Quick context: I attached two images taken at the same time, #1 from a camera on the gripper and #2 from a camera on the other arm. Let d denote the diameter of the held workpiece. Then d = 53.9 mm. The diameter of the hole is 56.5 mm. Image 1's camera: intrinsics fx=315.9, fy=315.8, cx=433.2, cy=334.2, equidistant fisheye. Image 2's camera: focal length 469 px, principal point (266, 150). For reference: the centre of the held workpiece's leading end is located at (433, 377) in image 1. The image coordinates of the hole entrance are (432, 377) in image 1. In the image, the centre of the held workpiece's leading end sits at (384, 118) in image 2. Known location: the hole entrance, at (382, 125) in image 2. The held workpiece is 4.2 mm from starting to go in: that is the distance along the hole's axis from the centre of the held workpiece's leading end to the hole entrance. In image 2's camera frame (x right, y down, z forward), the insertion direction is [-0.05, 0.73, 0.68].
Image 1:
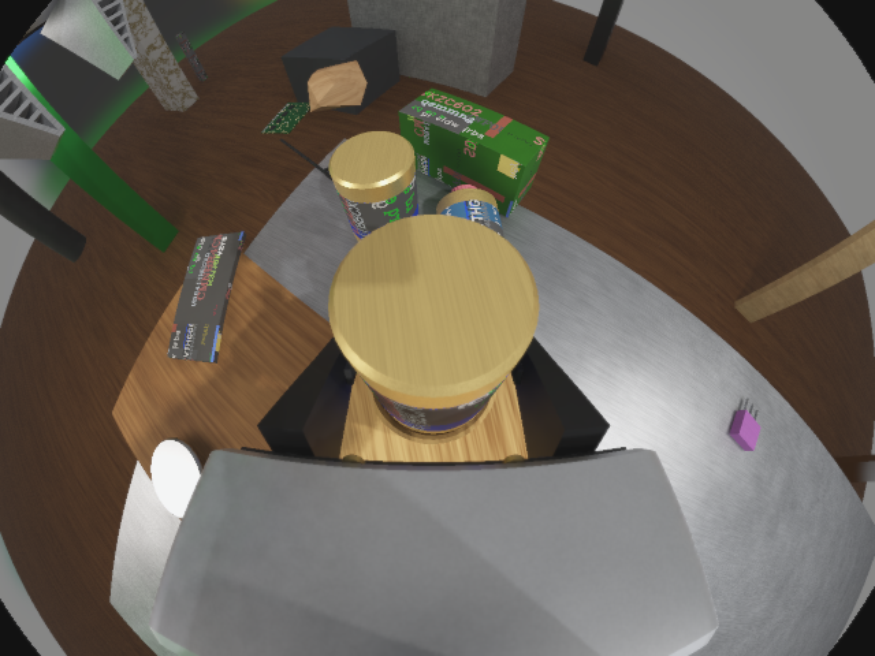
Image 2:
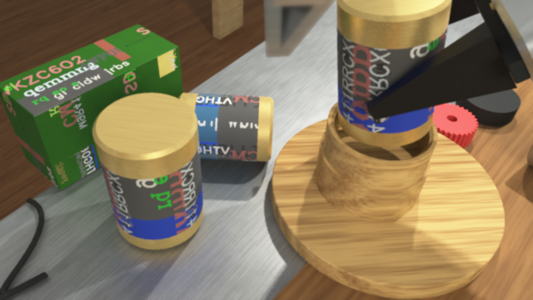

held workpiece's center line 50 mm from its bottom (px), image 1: (433, 333)
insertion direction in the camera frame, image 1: [0.00, 0.26, 0.97]
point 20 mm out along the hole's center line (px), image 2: (389, 97)
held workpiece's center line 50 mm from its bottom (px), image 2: (389, 43)
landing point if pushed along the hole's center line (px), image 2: (382, 124)
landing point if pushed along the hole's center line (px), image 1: (433, 378)
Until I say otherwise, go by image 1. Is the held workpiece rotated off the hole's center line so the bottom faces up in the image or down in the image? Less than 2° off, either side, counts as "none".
down
